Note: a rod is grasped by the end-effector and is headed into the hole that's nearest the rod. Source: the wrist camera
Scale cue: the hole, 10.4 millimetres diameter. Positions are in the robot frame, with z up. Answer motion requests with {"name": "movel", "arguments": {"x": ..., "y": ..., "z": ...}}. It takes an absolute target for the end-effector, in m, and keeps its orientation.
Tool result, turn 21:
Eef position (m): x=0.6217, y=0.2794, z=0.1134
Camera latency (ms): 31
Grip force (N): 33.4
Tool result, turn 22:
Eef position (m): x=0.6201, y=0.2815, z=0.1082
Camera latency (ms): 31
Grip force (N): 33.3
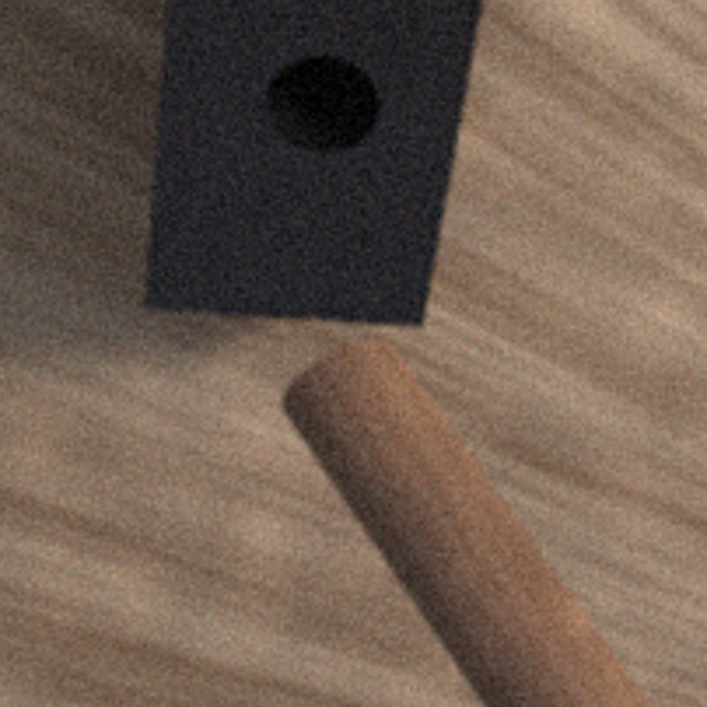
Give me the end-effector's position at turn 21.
x=0.6217, y=0.2794, z=0.1134
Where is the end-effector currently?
x=0.6201, y=0.2815, z=0.1082
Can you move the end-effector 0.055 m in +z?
{"name": "movel", "arguments": {"x": 0.6201, "y": 0.2815, "z": 0.1632}}
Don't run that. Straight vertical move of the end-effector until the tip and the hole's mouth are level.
{"name": "movel", "arguments": {"x": 0.6201, "y": 0.2815, "z": 0.0629}}
